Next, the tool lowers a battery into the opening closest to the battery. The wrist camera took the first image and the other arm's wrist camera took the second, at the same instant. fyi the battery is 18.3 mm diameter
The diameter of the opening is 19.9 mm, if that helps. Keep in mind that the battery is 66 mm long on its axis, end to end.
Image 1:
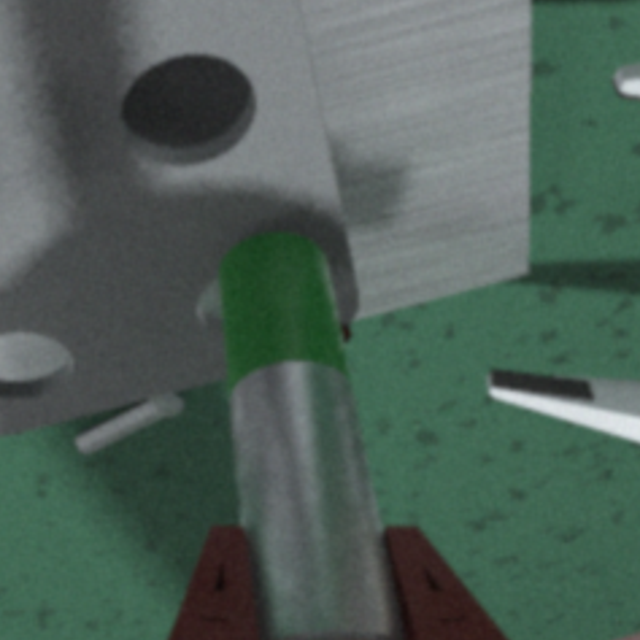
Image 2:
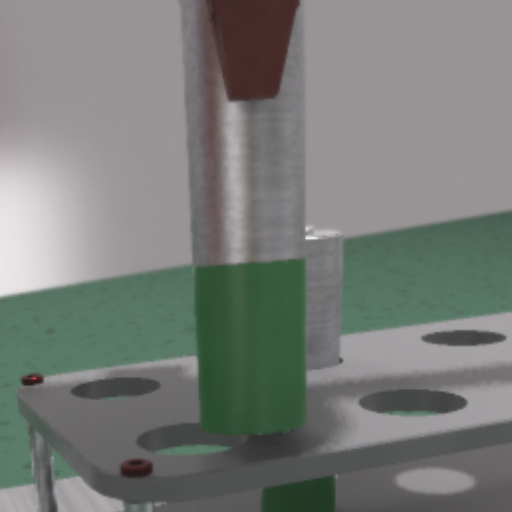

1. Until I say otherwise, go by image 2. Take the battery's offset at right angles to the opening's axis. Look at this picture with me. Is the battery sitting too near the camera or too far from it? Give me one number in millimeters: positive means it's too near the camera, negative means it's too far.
+1.0 mm

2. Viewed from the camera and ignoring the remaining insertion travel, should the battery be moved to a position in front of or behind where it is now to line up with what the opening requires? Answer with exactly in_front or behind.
behind

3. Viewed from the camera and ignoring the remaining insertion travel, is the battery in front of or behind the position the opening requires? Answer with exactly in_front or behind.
in_front

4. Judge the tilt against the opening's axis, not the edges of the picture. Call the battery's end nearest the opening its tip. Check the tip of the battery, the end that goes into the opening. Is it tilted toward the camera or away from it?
Toward the camera

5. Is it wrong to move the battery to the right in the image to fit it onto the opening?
Yes

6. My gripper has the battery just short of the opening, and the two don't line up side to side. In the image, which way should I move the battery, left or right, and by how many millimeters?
Left, 10.6 mm
